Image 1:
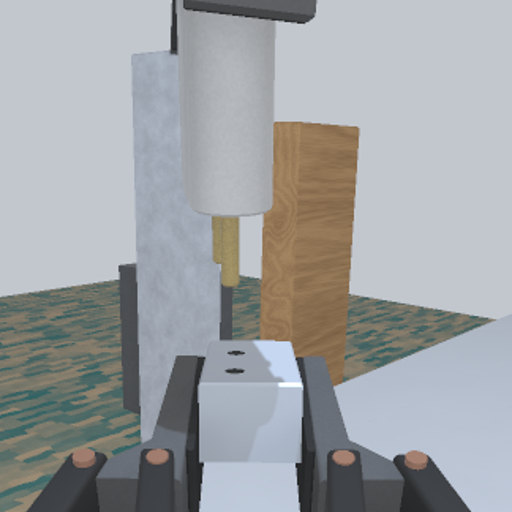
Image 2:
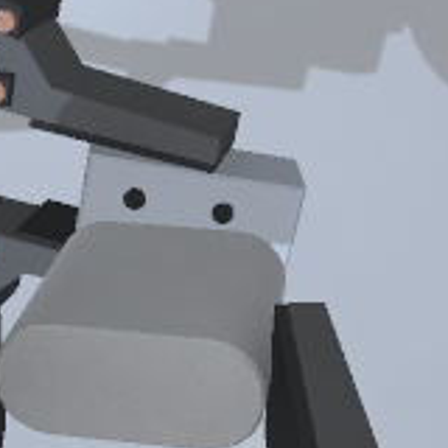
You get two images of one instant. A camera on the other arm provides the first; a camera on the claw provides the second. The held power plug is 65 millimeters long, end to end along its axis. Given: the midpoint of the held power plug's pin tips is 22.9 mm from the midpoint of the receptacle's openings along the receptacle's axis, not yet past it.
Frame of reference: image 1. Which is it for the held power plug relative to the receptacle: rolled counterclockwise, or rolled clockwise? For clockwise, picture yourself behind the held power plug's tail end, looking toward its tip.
Counterclockwise
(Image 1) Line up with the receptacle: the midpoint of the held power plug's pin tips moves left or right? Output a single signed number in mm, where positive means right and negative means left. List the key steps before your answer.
Tip at [225, 273], receptacle at [235, 361]
Gap along the axis ≈ 22.9 mm
Pushed straight in, it lands at [225, 361]
Its miss has a component of 10.0 px left
Scale that way ≈ 3.85 px/mm
Offset = 10.0 / 3.85 = 2.6 mm
Final answer: 2.6
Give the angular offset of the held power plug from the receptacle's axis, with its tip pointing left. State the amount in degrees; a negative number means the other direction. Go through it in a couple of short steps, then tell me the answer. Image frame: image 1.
Tip at [225, 273]
50 mm back along its center line: [223, 55]
If it were straight, that would be at [225, 58]
The difference has a component of 1.9 px left
At about 4.41 px/mm, that's 1.9 / 4.41 = 0.4 mm
Its tail end leans asin(0.4 / 50) = 0° that way
Final answer: 0
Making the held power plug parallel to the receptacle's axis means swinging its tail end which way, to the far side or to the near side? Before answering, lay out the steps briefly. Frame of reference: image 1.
If it were straight, the held power plug would be seen about 83° from end-on
It's seen about 73° from end-on
Its tail end leans 83 - 73 = 10° to the near side, so its tip points to the far side
Final answer: Far side
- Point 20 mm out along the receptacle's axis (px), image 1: [235, 284]
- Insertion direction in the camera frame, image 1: [-0.01, 0.97, 0.25]
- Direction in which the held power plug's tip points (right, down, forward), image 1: [-0.01, 0.91, 0.42]
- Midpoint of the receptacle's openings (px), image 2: [178, 206]
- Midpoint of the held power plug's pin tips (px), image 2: [186, 237]
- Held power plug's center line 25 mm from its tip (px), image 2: [166, 286]
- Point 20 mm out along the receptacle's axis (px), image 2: [182, 243]
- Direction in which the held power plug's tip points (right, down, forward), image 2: [0.17, -0.41, 0.90]
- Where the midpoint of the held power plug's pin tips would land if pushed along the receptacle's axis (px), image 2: [181, 194]
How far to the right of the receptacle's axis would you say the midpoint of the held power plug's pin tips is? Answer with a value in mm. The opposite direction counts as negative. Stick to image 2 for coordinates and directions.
0.8
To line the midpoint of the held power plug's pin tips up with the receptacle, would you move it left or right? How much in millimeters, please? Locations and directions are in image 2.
0.8 mm left
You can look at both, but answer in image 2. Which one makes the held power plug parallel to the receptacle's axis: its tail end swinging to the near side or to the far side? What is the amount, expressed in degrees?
3 degrees to the far side
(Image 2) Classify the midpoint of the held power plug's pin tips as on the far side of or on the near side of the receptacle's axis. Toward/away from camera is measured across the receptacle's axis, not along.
Near side
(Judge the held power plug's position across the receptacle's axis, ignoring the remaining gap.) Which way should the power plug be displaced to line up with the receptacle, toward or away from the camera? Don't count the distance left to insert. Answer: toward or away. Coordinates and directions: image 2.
away
